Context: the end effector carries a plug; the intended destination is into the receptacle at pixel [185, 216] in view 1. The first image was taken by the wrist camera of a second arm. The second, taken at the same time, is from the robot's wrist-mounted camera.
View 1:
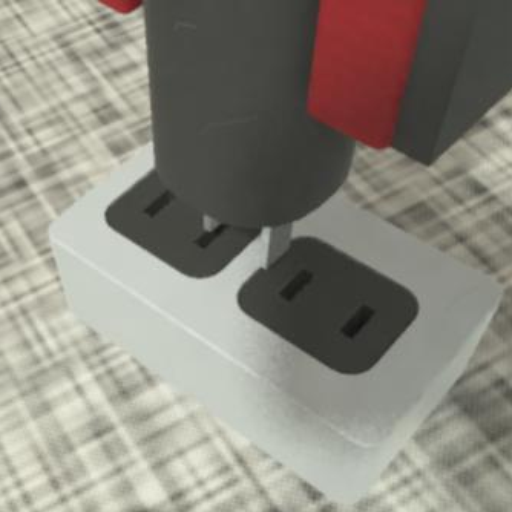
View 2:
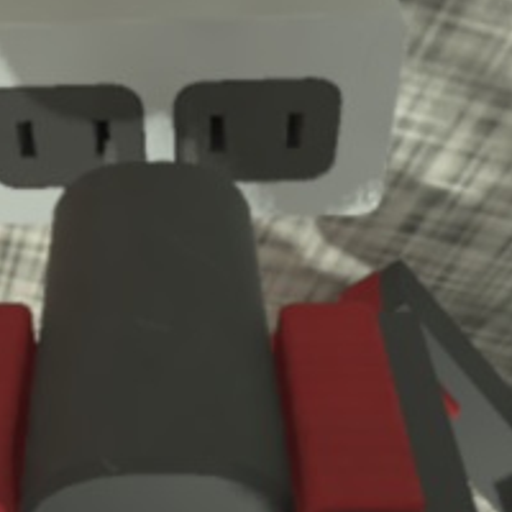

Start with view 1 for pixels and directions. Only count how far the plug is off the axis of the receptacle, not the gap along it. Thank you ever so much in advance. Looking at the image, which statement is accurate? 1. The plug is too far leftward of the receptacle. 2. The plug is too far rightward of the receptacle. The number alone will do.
2

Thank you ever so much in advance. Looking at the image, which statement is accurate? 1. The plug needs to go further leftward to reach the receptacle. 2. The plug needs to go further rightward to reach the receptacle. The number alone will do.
1

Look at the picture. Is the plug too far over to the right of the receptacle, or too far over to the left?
right

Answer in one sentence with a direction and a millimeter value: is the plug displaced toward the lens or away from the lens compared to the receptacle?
It is displaced 9.5 mm toward the lens.

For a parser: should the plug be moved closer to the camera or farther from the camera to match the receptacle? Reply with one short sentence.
It should be moved farther from the camera.
